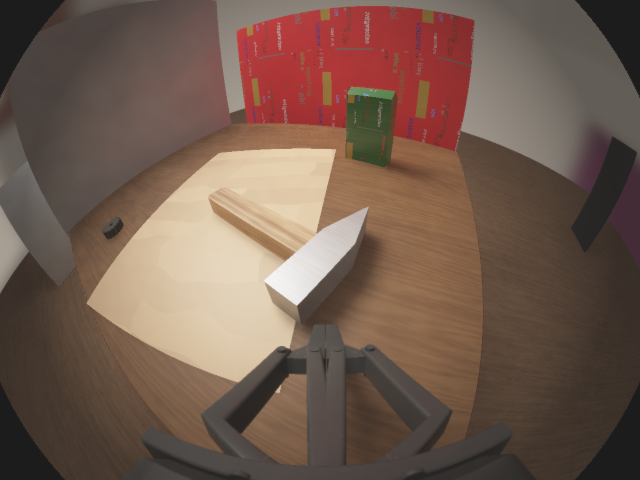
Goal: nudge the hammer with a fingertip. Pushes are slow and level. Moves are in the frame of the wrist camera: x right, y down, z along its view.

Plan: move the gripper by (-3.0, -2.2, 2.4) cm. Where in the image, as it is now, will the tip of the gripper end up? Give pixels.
(283, 288)

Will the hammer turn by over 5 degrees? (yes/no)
yes

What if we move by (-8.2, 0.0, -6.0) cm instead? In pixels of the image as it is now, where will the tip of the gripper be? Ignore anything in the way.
(151, 362)

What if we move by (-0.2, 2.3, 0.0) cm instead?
(322, 362)

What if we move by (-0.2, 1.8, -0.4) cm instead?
(323, 357)

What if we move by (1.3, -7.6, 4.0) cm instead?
(341, 214)

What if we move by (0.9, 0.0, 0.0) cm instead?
(339, 330)

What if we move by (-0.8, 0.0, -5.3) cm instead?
(310, 380)

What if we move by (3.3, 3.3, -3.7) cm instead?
(387, 404)
